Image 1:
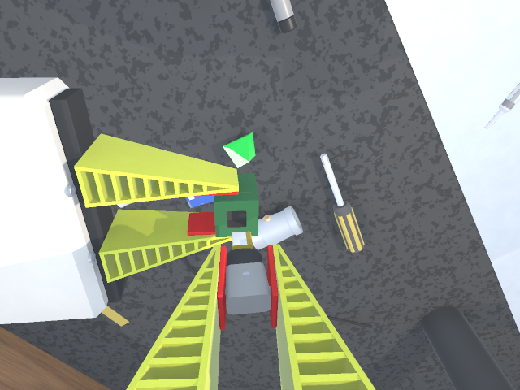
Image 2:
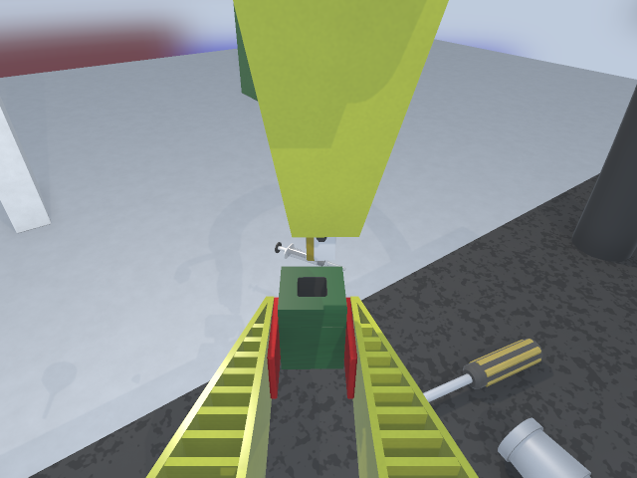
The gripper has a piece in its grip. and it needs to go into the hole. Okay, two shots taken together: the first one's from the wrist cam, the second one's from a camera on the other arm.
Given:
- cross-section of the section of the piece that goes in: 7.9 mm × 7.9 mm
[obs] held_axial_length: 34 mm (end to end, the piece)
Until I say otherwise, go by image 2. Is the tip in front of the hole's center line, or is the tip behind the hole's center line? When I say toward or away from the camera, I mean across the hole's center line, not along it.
Behind
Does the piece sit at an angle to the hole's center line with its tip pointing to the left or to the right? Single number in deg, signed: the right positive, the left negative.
+1
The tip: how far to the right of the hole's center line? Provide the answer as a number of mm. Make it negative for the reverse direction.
+2.2
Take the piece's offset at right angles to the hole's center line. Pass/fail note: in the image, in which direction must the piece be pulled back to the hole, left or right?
Left
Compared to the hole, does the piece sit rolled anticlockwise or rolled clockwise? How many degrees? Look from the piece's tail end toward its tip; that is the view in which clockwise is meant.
Anticlockwise, 1 degree
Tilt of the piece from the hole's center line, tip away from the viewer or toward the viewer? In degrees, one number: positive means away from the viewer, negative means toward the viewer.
-2
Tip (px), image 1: (241, 239)
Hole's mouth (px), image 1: (236, 219)
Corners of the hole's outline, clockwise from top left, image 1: (226, 211), (246, 210), (246, 226), (227, 227)
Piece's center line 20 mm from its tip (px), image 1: (245, 274)
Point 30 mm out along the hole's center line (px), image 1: (238, 268)
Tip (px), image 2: (320, 253)
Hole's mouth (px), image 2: (312, 286)
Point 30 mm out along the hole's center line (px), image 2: (312, 193)
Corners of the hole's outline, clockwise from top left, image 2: (297, 277), (326, 277), (327, 296), (297, 296)
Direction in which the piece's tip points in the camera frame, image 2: [0.01, 0.85, 0.52]
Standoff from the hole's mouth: 10.8 mm
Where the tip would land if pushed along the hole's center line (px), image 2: (319, 283)
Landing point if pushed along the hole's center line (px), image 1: (240, 223)
